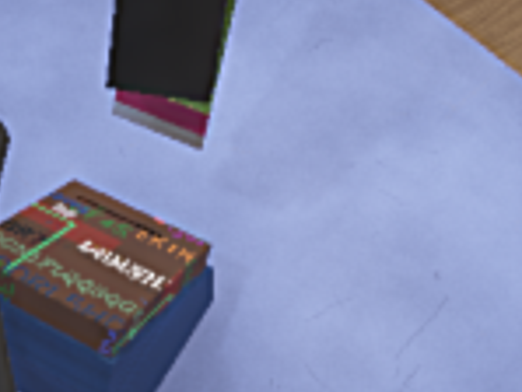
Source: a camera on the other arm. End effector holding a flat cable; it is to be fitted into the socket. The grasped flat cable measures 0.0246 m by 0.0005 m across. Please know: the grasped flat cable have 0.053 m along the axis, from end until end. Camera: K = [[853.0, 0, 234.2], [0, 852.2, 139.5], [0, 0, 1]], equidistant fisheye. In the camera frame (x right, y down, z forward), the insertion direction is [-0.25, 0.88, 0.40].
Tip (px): (156, 132)
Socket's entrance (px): (118, 215)
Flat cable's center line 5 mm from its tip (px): (159, 114)
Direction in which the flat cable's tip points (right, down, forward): [-0.21, 0.83, 0.52]
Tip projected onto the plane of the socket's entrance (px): (134, 223)
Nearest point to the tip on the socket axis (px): (138, 124)
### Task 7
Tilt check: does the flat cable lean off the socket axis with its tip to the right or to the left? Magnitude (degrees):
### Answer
Right, 2°
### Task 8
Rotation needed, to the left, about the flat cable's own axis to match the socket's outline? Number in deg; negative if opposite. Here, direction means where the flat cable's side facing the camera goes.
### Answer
+3
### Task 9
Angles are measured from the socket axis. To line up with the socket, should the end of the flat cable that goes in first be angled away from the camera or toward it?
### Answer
toward
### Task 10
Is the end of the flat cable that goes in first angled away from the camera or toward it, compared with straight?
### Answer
away
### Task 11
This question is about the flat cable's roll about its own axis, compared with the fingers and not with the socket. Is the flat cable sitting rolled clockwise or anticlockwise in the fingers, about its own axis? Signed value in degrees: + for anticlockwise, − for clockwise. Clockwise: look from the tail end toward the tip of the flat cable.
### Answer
-20
